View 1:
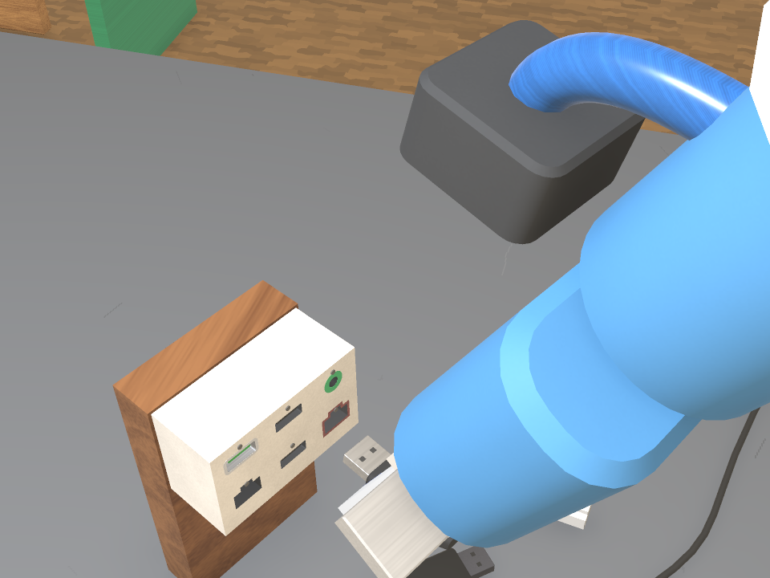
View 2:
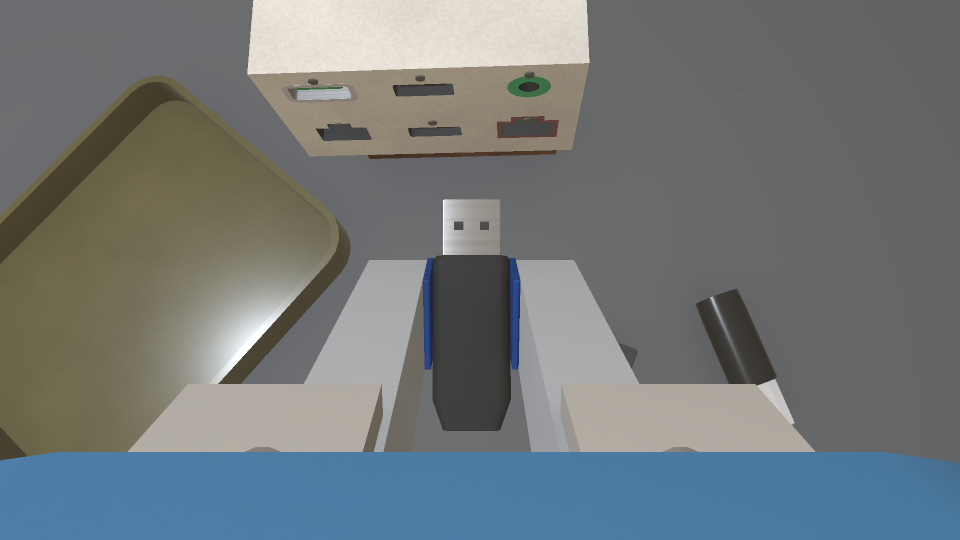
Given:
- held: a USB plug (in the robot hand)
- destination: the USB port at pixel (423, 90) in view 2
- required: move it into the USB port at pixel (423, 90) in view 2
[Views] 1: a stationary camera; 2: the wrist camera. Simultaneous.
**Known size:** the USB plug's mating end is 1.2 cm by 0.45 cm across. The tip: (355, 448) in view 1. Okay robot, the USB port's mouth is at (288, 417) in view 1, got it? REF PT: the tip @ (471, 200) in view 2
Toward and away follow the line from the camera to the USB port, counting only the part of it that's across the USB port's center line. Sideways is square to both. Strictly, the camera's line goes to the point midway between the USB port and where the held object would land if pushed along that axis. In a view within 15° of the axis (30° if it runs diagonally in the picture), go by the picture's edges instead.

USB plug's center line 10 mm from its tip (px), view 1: (376, 466)
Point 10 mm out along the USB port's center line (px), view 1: (309, 433)
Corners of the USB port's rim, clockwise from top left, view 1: (274, 424), (301, 402), (302, 412), (276, 433)
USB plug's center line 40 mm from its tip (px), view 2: (471, 393)
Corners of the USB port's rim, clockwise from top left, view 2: (391, 85), (452, 83), (454, 94), (396, 96)
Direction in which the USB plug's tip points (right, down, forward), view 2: [0.00, -0.99, 0.11]
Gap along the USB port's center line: 22.1 mm
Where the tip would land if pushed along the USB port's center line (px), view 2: (471, 104)
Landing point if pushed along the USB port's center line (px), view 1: (309, 414)
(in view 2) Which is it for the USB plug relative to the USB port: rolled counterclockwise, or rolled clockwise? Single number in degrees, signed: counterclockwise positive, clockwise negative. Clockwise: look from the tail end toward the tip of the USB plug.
-4
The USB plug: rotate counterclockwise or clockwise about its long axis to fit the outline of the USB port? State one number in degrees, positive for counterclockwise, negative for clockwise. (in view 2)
4
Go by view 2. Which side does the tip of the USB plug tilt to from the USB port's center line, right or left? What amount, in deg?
0°
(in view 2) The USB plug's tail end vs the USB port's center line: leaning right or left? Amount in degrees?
0°
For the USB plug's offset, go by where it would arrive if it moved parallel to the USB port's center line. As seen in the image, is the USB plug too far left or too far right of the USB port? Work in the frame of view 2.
Too far right
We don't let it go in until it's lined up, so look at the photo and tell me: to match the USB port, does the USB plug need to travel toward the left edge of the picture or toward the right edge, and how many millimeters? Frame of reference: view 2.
Toward the left edge, 10.2 mm
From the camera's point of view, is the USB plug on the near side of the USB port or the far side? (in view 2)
The far side.
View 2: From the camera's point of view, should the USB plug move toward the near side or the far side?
Toward the near side.
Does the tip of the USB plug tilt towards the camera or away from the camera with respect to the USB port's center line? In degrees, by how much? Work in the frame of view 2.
Towards, 7°
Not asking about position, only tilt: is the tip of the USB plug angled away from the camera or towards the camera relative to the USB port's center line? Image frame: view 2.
Towards
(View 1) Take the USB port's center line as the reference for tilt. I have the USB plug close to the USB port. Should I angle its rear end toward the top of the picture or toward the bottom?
Top
